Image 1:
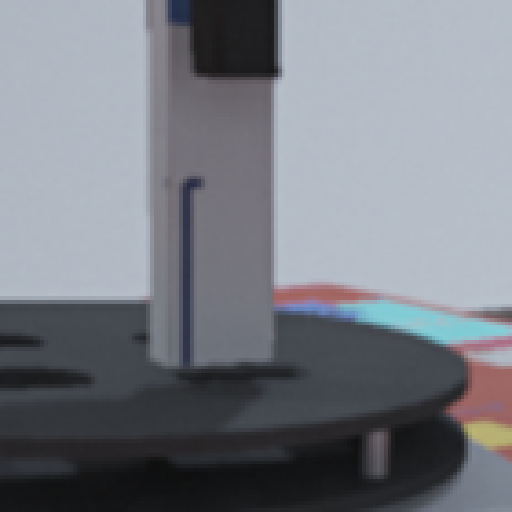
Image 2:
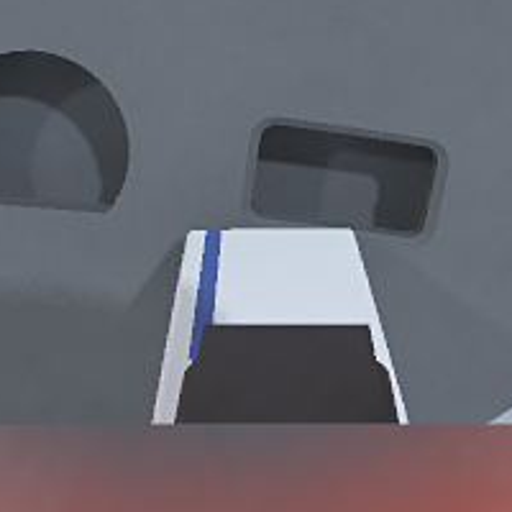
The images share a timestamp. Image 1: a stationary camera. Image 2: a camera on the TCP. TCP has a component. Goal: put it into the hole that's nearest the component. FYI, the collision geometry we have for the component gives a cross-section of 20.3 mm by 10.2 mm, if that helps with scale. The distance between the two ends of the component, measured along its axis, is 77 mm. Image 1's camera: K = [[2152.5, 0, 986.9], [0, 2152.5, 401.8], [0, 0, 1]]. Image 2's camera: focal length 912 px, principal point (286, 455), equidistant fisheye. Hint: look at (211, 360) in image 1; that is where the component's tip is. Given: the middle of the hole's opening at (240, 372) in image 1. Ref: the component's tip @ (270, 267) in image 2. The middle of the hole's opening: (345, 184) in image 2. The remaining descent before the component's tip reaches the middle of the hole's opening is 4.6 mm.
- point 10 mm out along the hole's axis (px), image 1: (240, 322)
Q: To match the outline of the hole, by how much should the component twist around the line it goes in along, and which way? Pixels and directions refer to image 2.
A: Clockwise, 8.2°.
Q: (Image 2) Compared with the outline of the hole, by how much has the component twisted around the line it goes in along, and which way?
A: Anticlockwise, 8.2°.
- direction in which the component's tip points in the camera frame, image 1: [-0.07, 0.98, 0.19]
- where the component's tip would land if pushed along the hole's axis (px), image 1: (211, 384)
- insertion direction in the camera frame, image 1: [-0.07, 0.98, 0.19]
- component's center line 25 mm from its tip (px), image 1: (212, 229)
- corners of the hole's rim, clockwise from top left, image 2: (262, 124), (442, 151), (423, 243), (248, 220)
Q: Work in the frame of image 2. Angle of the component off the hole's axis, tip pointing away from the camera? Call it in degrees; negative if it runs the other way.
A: 0.0
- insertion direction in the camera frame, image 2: [-0.03, -0.55, 0.83]
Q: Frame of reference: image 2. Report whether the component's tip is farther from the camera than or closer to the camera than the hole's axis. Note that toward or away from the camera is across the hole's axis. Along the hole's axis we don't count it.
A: farther
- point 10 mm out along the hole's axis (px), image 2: (353, 209)
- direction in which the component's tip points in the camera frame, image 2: [-0.03, -0.55, 0.83]
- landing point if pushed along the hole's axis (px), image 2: (270, 254)
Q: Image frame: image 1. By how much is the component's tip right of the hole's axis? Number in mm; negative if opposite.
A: -5
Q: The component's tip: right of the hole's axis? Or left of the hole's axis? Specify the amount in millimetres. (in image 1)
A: 5 mm left
